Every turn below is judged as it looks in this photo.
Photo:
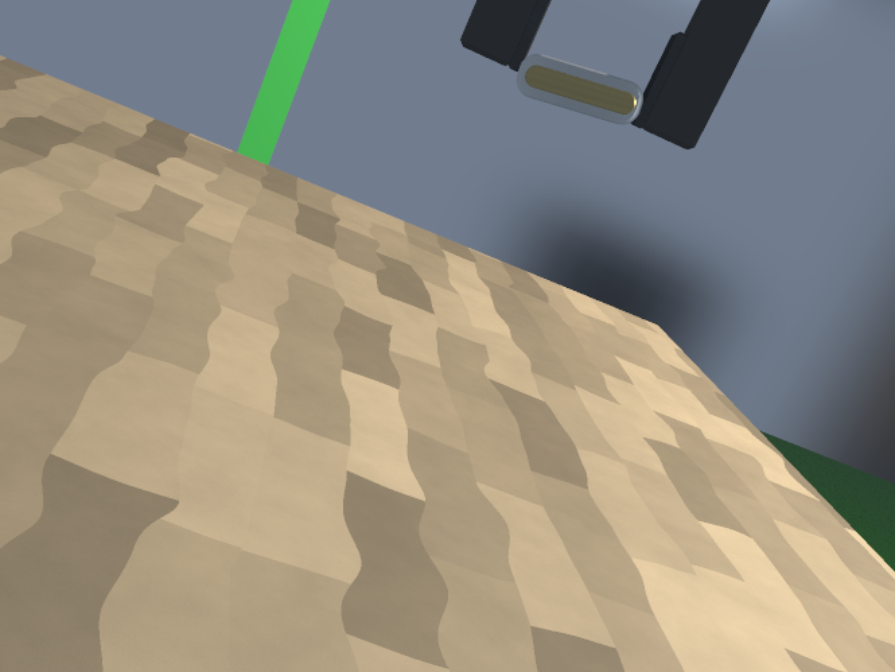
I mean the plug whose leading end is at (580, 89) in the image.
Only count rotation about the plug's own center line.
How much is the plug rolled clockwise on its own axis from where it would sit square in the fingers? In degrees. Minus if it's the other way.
-8
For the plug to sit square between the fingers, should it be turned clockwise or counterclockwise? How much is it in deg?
8° clockwise
